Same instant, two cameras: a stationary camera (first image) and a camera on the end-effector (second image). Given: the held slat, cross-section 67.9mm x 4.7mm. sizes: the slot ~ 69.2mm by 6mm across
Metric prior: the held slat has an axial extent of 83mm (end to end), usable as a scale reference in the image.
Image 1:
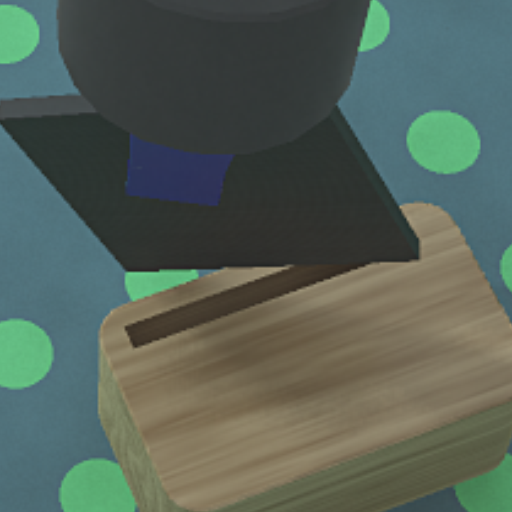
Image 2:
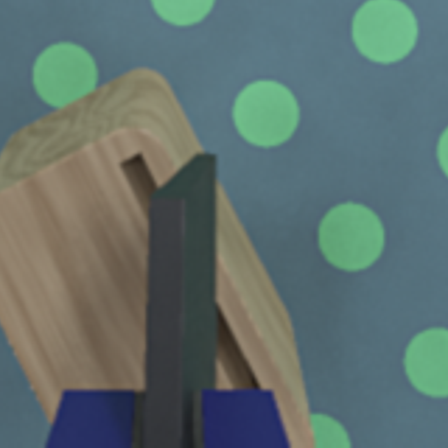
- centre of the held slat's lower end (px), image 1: (270, 257)
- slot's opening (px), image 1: (268, 287)
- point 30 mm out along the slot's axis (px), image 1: (276, 226)
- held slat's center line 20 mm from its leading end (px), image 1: (244, 222)
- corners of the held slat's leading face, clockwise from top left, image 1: (128, 254), (420, 241), (420, 261), (127, 272)
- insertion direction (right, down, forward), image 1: [0.07, 0.57, 0.81]
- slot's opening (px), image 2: (199, 294)
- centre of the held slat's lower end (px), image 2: (206, 329)
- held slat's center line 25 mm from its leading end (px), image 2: (197, 367)
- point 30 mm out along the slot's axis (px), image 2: (201, 391)
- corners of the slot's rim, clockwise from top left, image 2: (118, 163), (140, 151), (282, 428), (259, 440)
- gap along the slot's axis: 12.6 mm
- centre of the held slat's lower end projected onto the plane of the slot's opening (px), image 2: (204, 292)
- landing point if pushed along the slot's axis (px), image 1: (267, 282)

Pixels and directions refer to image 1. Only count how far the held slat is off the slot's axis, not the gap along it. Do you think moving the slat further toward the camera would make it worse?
No

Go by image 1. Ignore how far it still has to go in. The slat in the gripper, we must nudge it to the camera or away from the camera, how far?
To the camera, 1.2 mm.

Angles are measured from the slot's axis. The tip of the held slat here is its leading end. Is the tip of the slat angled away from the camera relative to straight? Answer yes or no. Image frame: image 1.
yes

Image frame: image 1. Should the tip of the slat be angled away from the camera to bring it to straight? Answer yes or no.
no

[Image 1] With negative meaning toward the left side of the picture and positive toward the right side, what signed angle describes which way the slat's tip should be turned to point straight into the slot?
-19°

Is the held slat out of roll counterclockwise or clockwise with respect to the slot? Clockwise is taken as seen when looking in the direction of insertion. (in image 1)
clockwise

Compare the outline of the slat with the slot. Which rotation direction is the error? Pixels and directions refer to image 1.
Clockwise
